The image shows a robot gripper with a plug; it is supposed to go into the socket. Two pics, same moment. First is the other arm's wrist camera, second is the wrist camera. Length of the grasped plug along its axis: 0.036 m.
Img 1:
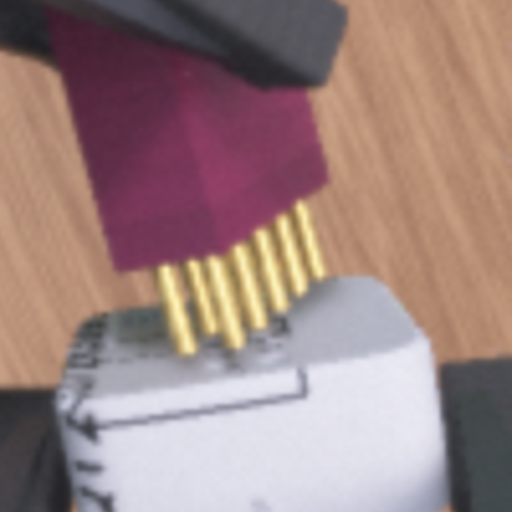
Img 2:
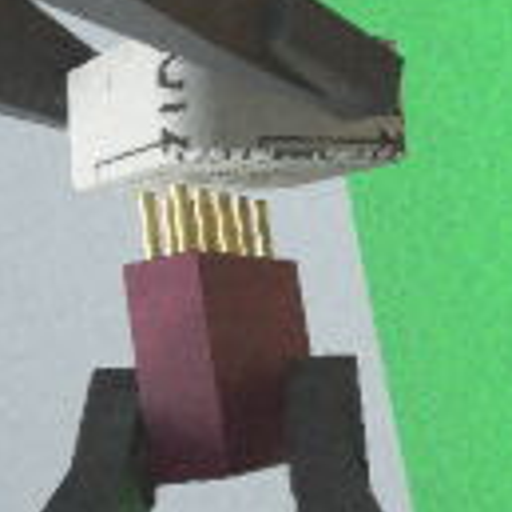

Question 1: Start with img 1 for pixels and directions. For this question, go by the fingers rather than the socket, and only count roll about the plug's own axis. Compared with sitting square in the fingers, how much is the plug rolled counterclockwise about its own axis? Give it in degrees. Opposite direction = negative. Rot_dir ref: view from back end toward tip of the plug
25
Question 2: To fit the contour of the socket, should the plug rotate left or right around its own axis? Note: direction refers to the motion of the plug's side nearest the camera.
right
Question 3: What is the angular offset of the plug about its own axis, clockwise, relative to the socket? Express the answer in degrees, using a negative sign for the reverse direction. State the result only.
28
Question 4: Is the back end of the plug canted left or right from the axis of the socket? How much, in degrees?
left, 7°
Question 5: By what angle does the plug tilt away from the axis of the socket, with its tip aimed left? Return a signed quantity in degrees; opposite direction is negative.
-7
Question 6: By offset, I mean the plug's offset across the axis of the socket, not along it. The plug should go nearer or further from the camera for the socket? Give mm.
Further, 1 mm.
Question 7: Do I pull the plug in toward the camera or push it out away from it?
Push it out away from the camera, 1 mm.
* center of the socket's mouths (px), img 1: [241, 336]
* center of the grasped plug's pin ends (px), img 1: [255, 311]
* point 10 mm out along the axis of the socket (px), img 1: [225, 236]
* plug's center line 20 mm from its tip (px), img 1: [199, 111]
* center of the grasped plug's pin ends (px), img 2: [205, 198]
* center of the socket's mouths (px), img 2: [216, 177]
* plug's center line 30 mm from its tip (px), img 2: [239, 422]
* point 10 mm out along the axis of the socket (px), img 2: [222, 252]
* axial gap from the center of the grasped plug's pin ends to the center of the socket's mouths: 2 mm
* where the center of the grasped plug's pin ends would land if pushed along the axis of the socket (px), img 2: [203, 179]
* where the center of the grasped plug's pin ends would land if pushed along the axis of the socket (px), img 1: [259, 336]
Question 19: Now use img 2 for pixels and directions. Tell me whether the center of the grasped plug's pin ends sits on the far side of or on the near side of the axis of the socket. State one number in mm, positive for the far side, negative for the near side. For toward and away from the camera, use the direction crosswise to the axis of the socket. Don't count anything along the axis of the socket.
1
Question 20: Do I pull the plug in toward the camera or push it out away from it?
Pull it in toward the camera, 1 mm.
